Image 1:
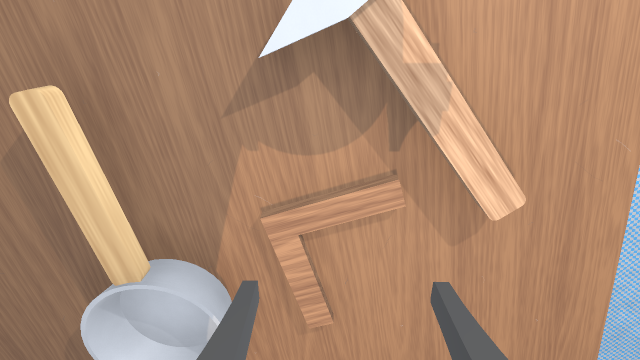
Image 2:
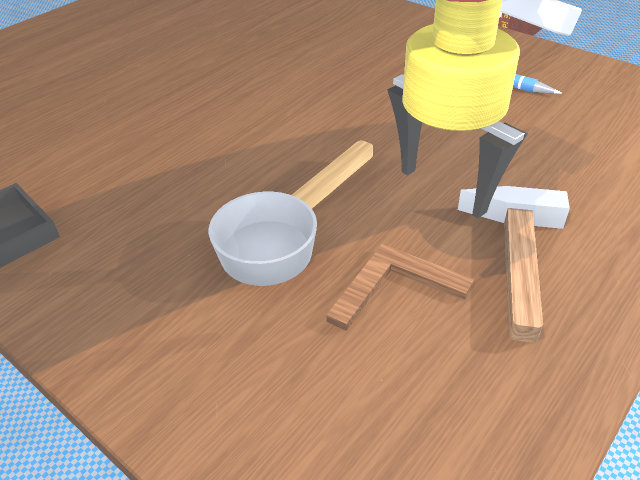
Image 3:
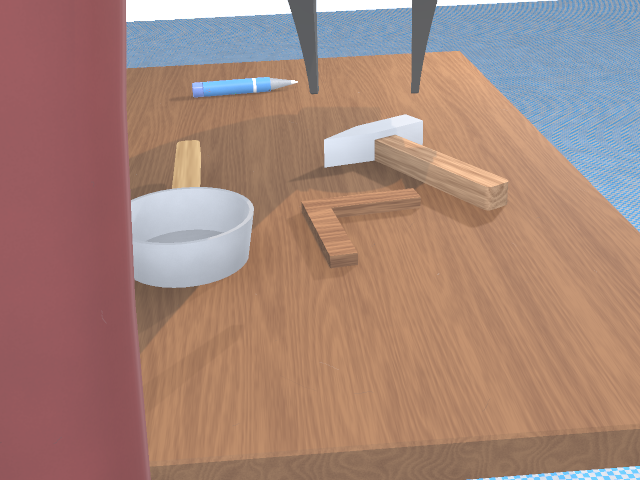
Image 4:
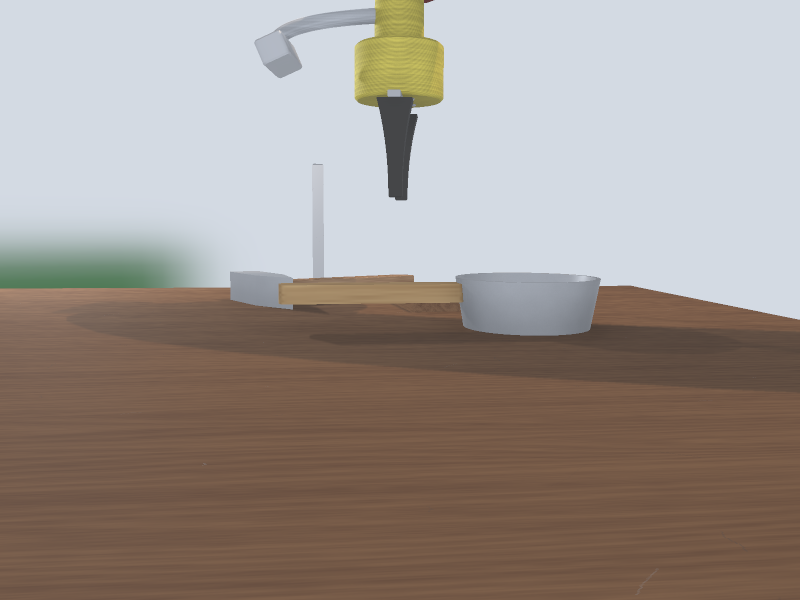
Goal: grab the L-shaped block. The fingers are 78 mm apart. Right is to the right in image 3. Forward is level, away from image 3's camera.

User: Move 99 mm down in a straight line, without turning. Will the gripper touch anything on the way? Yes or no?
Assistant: Yes
